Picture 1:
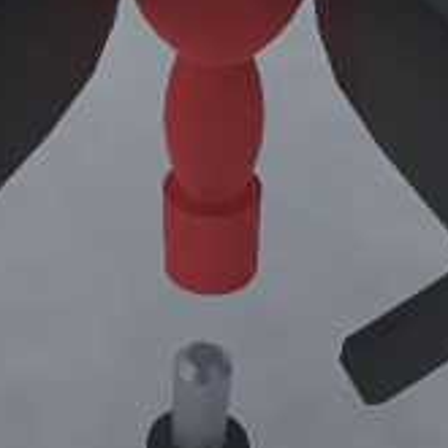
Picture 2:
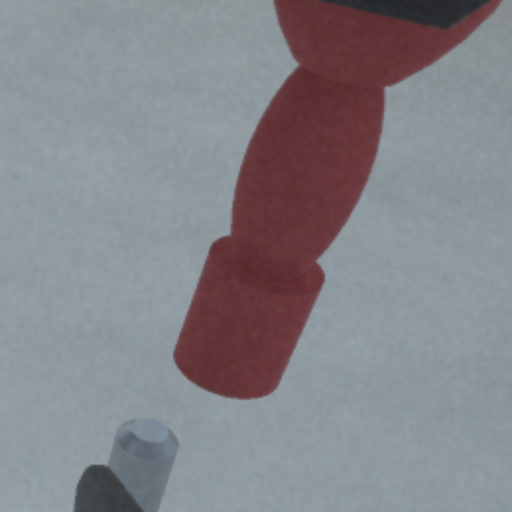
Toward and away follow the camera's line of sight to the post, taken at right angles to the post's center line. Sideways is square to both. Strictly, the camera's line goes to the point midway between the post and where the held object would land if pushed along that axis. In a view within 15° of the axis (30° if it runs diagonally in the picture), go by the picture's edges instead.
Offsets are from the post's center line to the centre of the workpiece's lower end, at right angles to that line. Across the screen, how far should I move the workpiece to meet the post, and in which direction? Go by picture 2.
5.8 mm to the left
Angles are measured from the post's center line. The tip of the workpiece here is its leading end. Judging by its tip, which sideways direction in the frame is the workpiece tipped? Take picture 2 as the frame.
Left
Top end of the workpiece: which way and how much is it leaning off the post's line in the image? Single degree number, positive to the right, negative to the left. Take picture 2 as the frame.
3°
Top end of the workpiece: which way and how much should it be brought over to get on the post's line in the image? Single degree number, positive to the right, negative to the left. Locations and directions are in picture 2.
-3°
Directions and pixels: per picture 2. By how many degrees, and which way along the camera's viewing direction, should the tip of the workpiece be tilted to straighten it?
2° away from the camera
